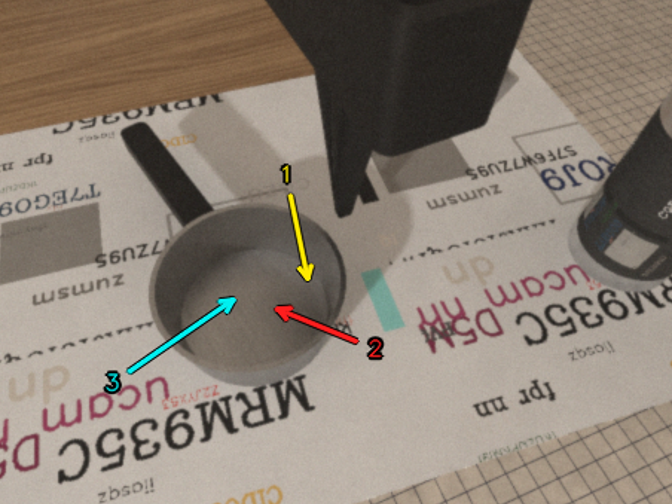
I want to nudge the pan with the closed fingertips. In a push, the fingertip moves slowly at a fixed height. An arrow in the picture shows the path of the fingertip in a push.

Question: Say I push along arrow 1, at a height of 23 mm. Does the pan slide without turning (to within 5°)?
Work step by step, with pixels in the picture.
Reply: The push goes from (290, 195) to (307, 278).
In the picture, it goes mostly down.
The center of mass is at (244, 289). Projected to the push's height, it's at (243, 284).
The push's line passes right of the center of mass.
Pushing down, right of the center of mass, turns it clockwise.
Answer: No
